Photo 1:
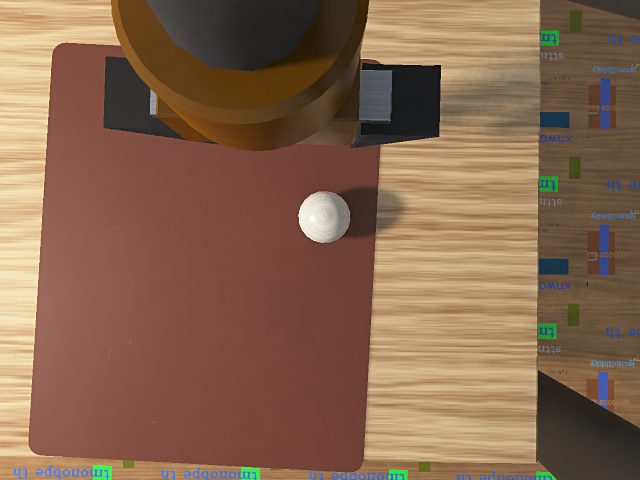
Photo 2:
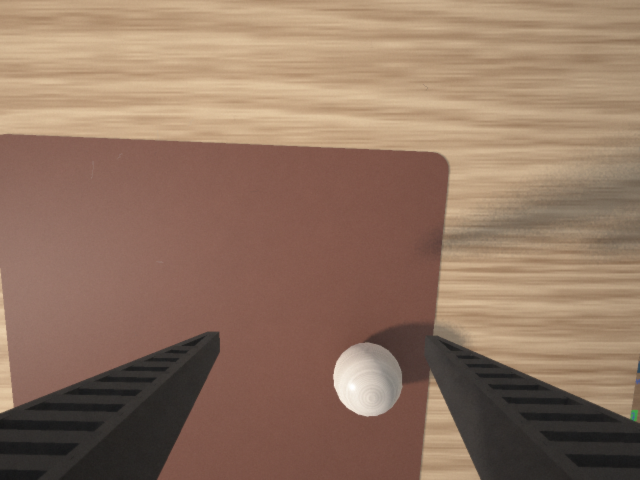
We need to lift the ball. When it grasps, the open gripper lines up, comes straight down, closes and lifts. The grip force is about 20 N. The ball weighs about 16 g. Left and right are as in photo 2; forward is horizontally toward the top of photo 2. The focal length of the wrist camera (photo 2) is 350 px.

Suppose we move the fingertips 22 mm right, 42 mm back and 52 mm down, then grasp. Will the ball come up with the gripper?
Yes

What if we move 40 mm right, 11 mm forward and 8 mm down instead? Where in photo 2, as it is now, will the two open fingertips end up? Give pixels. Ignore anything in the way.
[324, 306] and [521, 310]

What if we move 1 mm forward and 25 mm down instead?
[235, 314] and [409, 317]

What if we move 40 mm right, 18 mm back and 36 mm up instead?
[324, 456] and [598, 462]

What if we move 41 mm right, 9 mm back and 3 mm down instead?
[325, 361] and [526, 365]

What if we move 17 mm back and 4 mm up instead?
[219, 388] and [425, 392]

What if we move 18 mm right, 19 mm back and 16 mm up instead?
[261, 414] and [488, 419]

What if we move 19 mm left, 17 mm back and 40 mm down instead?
[208, 338] and [363, 341]
